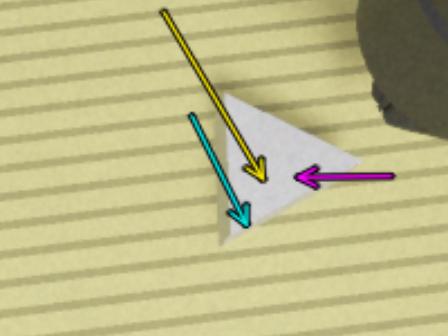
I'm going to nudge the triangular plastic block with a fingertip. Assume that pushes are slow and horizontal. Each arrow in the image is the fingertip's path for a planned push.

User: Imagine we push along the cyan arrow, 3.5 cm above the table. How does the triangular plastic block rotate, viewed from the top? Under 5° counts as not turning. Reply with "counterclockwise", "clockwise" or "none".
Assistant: counterclockwise
